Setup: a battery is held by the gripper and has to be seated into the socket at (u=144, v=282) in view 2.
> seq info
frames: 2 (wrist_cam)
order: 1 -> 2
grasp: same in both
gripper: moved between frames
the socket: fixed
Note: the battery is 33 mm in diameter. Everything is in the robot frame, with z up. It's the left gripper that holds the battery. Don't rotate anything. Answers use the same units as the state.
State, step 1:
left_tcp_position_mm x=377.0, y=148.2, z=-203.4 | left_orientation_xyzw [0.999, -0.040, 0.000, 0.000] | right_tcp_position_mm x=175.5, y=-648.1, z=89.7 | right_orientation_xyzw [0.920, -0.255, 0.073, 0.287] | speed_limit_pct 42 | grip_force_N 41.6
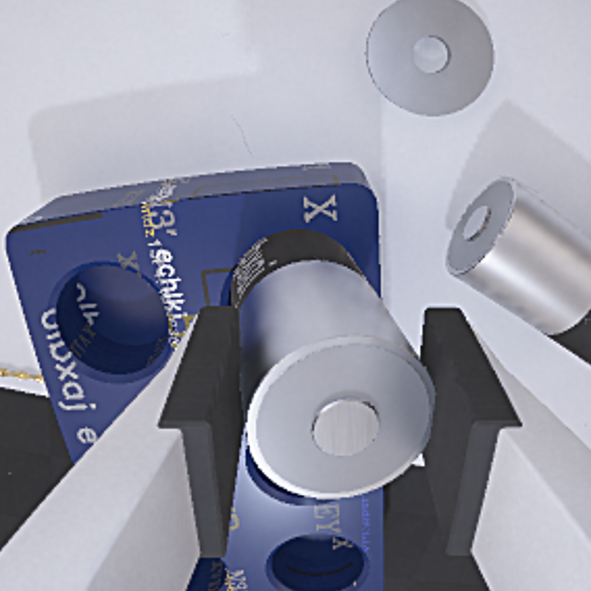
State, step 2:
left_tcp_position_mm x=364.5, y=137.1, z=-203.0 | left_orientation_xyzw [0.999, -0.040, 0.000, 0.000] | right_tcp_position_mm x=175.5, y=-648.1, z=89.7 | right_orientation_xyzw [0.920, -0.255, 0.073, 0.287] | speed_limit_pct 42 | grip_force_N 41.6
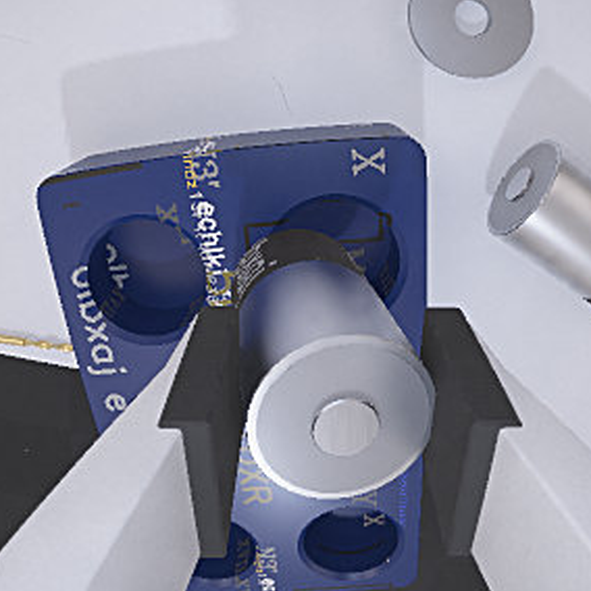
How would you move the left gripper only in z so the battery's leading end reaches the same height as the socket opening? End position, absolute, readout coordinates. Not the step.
x=364.5, y=137.1, z=-206.8
